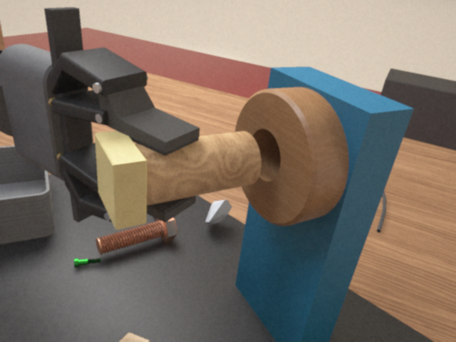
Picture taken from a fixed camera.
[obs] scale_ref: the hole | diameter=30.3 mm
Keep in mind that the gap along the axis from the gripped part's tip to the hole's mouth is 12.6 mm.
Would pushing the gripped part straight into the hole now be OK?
Yes. It's lined up and straight, so guide it straight in.
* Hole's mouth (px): (264, 155)
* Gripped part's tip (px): (245, 158)
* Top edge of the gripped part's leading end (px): (241, 131)
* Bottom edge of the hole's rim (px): (268, 181)
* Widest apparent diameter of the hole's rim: 53 px
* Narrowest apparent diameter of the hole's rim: 30 px
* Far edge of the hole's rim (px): (250, 157)
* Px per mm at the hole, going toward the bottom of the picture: 1.8
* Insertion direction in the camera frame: [0.87, -0.15, 0.47]
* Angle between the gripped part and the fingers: 64.3°
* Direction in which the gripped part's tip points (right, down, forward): [0.87, -0.15, 0.48]
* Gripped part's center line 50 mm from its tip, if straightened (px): (159, 171)
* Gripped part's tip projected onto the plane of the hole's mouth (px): (264, 155)
